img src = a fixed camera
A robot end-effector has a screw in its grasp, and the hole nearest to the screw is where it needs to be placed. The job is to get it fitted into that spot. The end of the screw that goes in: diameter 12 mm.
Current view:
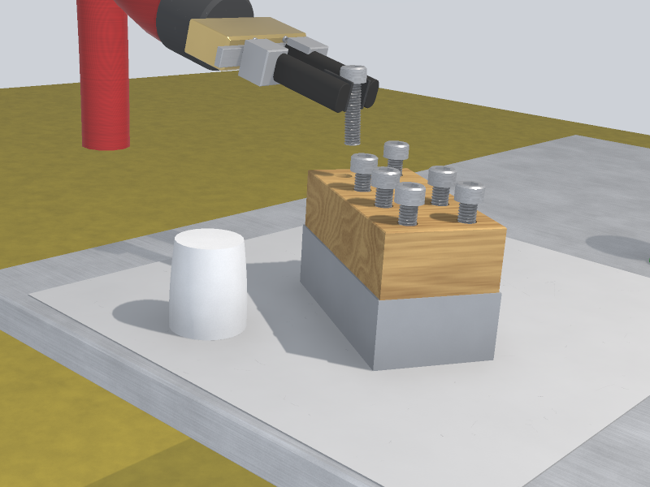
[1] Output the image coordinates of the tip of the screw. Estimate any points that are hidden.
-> (352, 144)
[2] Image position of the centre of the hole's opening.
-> (343, 175)
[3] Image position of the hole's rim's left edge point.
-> (334, 175)
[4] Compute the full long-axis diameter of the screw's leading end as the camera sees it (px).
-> 16
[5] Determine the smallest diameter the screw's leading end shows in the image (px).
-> 3
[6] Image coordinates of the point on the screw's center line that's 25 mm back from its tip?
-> (352, 109)
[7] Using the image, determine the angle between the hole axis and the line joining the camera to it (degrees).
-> 76.5
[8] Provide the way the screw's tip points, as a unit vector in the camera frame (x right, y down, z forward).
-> [-0.01, 0.95, 0.30]
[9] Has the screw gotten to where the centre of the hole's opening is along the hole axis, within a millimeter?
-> no
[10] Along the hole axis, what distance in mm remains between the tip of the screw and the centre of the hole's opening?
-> 25.5 mm
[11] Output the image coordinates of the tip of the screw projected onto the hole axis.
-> (345, 141)
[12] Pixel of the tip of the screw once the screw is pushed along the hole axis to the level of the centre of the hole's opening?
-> (349, 178)
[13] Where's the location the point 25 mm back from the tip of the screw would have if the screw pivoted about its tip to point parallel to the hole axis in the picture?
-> (354, 109)
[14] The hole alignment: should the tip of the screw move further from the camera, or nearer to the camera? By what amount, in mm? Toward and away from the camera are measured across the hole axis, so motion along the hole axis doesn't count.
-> Unclear from this view: somewhere between 3.0 mm nearer and 10.0 mm further. A closer look or another angle would help.
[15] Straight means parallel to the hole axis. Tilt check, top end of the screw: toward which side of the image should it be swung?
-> Right
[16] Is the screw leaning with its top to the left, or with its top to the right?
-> Top to the left
